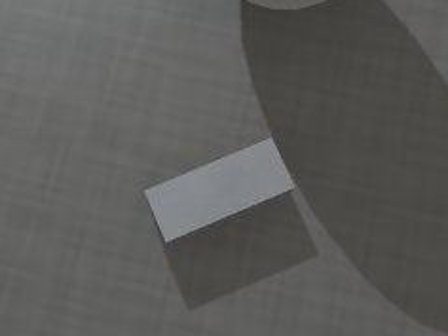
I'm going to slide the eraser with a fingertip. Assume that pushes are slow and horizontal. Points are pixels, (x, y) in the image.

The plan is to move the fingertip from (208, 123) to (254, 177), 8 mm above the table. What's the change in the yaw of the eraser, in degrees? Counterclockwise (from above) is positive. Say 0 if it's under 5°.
-34
